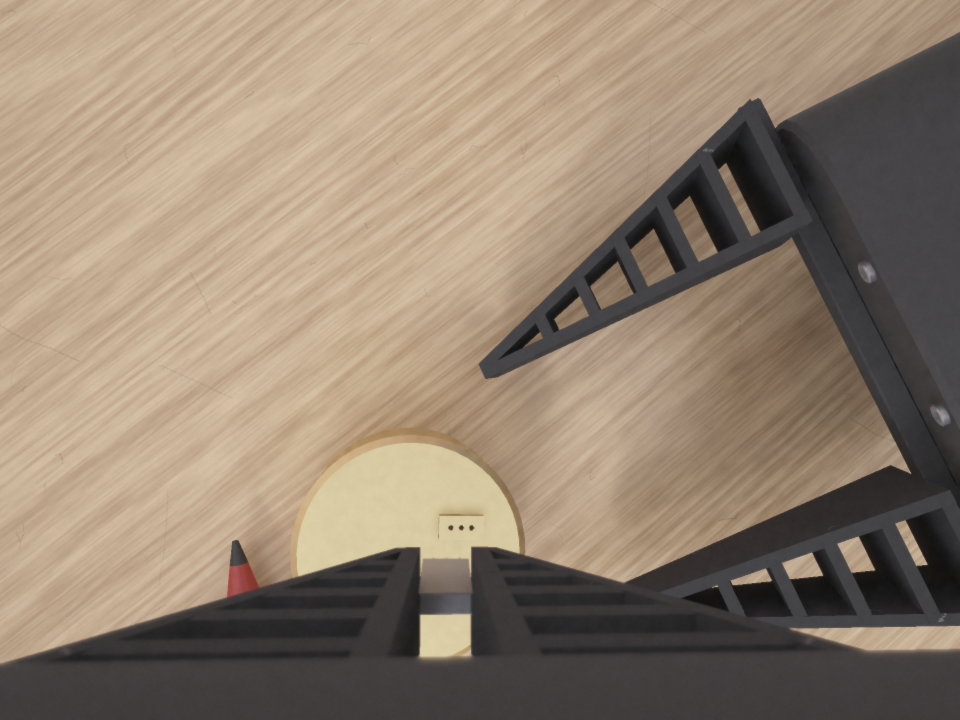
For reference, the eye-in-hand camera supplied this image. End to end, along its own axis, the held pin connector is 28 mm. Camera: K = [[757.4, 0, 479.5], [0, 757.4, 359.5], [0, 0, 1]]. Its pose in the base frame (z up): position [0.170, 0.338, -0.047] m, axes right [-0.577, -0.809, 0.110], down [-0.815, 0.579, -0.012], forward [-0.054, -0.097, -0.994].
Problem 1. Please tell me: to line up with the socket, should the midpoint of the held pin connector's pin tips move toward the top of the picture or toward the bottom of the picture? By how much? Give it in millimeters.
down, 1.4 mm
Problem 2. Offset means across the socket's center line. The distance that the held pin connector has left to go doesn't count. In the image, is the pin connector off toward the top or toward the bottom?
Top
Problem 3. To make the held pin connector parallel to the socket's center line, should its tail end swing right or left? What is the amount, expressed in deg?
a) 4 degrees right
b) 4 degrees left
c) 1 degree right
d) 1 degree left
a
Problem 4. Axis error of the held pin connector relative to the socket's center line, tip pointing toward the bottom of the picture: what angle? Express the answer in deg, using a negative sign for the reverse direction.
0
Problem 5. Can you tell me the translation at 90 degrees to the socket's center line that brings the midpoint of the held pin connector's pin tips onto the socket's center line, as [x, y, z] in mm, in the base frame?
[-4.8, -4.2, 0.0]
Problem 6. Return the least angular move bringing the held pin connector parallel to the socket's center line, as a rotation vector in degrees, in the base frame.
[3, -2, 0]
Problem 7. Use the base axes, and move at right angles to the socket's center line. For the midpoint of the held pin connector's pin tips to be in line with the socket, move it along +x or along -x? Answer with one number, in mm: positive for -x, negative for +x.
+4.8
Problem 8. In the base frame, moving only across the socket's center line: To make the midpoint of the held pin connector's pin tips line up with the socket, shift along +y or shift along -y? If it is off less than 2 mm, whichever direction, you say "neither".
-y
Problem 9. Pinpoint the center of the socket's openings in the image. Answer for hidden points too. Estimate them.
(461, 527)
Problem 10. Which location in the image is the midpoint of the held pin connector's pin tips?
(445, 559)
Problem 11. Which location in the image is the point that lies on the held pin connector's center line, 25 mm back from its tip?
(445, 598)
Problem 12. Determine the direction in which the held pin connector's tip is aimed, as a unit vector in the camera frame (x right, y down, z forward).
[-0.04, 0.01, 1.00]
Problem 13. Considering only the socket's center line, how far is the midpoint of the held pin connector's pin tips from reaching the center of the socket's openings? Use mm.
Hard to tell when looking along the axis: probably 20 to 40 mm. A side view would settle it.
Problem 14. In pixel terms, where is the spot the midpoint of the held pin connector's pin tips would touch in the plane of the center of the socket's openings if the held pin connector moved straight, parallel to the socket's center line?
(436, 522)
